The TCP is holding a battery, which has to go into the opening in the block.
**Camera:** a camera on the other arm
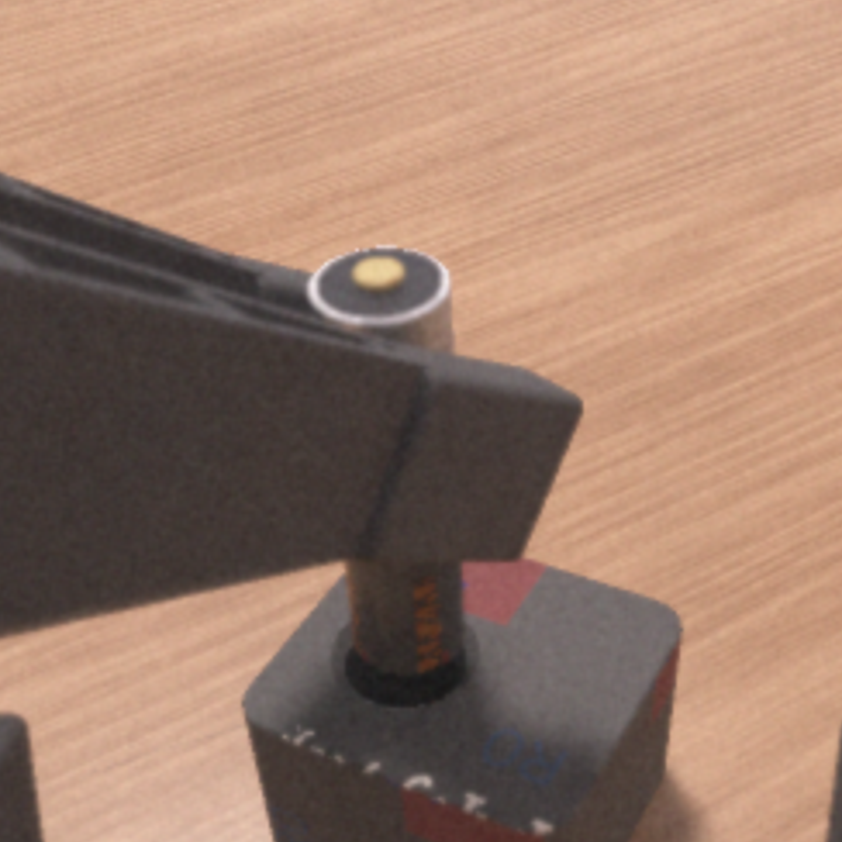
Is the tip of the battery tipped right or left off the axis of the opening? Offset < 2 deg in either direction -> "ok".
ok
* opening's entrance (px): [404, 653]
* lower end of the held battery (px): [409, 635]
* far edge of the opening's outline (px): [401, 610]
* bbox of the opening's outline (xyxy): [343, 610, 466, 699]
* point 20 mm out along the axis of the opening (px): [394, 535]
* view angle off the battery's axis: 45 deg
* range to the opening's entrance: 17.6 cm
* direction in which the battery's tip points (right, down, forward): [0.05, 0.66, 0.75]
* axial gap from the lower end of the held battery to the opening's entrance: 3.4 mm
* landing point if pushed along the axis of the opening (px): [410, 653]
